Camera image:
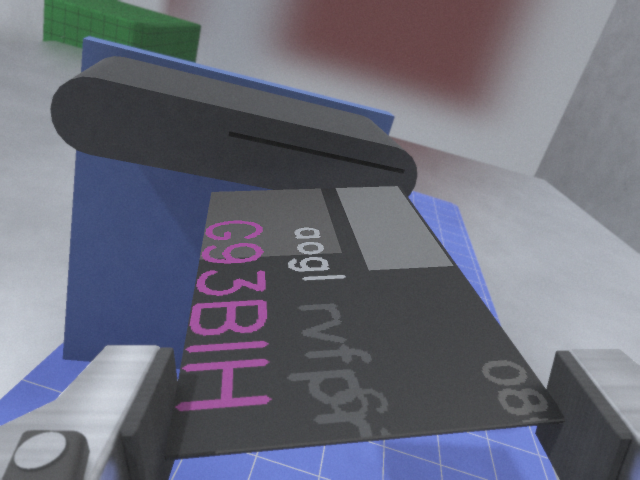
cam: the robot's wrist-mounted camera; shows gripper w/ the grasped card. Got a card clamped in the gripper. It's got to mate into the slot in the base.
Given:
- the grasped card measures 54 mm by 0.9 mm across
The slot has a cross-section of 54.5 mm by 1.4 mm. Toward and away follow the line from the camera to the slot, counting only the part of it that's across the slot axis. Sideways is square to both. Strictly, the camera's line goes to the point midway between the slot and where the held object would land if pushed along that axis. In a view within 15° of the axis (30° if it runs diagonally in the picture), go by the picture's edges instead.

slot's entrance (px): [321, 153]
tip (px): [308, 190]
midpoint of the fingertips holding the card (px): [362, 391]
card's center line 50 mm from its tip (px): [334, 287]
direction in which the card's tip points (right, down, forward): [-0.13, -0.47, 0.87]

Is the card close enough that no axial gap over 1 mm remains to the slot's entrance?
no
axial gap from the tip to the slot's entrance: 9 mm
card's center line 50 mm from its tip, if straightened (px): [347, 283]
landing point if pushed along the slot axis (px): [303, 179]

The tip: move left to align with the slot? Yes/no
no

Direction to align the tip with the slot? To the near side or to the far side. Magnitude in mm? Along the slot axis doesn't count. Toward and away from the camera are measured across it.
near side, 5 mm

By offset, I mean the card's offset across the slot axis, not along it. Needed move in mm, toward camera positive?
5 mm

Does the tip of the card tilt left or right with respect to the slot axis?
right

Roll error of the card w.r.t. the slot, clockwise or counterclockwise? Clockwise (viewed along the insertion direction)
counterclockwise
